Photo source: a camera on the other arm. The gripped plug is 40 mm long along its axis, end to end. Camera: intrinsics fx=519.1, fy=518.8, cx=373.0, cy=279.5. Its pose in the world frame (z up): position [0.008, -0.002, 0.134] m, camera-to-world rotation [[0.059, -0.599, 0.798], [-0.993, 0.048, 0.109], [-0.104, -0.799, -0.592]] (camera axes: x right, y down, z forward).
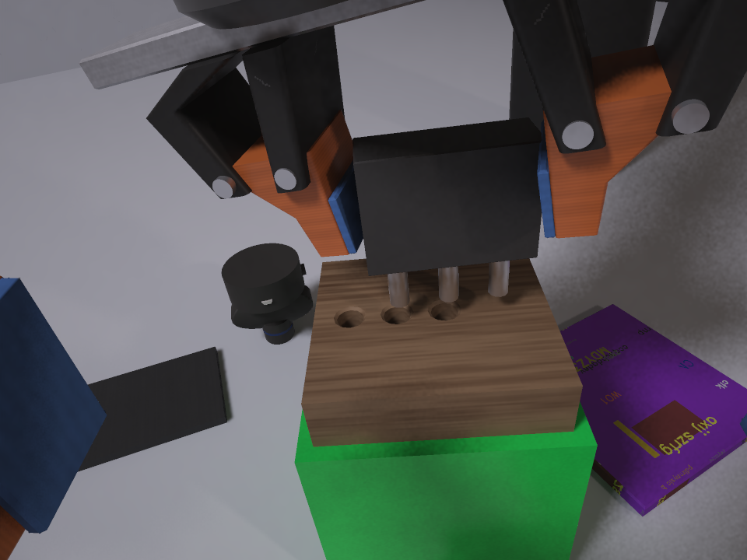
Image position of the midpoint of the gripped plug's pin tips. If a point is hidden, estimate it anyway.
x=448, y=296
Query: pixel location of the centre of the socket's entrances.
x=396, y=313
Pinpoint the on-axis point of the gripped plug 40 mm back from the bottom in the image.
x=445, y=138
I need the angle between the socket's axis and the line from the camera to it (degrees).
49.7 degrees
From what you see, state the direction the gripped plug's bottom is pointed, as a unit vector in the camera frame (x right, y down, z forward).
[0.10, 0.80, 0.59]
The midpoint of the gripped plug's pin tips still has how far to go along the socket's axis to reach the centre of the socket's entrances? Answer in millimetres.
5.3 mm
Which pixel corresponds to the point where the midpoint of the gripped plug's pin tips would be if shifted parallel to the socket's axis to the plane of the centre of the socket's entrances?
x=449, y=312
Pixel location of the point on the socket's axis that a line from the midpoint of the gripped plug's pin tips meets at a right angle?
x=395, y=297
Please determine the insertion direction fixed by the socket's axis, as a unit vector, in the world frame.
[0.00, 0.00, -1.00]
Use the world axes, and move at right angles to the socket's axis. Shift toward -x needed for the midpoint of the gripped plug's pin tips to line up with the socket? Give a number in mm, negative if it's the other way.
-0.6
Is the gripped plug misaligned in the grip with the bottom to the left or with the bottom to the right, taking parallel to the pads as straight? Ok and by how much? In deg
Left, 10.2 degrees
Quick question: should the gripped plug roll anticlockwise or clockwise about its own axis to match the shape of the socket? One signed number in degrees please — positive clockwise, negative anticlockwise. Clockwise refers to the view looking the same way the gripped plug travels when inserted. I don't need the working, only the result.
2.9
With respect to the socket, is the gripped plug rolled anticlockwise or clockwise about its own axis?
Anticlockwise
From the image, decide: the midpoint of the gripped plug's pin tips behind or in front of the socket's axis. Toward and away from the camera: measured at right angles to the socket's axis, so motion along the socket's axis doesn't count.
In front
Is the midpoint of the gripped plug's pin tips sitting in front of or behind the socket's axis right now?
In front
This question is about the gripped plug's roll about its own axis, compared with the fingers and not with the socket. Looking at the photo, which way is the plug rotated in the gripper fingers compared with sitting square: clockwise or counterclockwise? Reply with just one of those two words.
counterclockwise
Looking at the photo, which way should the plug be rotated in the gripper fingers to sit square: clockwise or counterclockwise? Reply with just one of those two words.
clockwise
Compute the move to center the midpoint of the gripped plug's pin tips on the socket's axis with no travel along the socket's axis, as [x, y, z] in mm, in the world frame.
[0.6, 13.1, 0.0]
